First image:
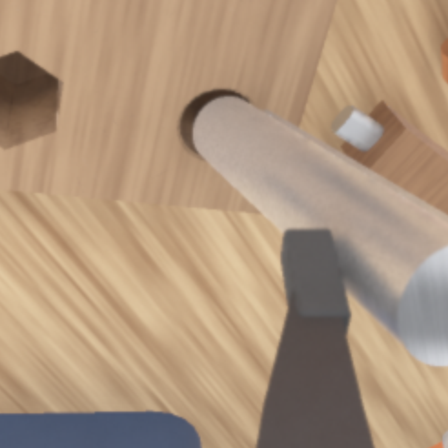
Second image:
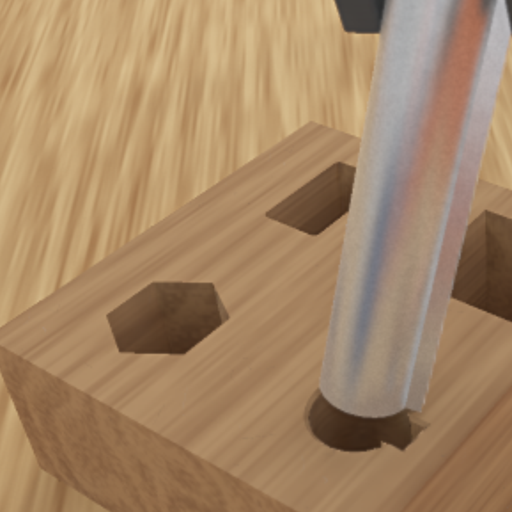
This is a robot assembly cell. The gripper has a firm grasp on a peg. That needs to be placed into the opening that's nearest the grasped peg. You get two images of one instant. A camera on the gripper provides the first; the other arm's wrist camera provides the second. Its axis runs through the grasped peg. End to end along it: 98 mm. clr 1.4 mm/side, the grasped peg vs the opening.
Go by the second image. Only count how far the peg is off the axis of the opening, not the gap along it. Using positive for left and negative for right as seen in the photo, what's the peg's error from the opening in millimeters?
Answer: -1.7 mm
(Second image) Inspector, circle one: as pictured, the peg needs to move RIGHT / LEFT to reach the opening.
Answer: Left
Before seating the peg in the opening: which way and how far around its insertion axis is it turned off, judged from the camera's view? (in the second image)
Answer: counterclockwise 22°
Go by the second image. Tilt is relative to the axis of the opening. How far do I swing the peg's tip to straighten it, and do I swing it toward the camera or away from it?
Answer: 7°, away from the camera
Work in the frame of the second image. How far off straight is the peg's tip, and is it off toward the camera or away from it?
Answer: 7°, toward the camera
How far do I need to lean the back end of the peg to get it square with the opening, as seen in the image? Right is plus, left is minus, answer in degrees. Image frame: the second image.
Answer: -15°
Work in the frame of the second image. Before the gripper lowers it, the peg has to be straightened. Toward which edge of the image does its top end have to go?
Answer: Left
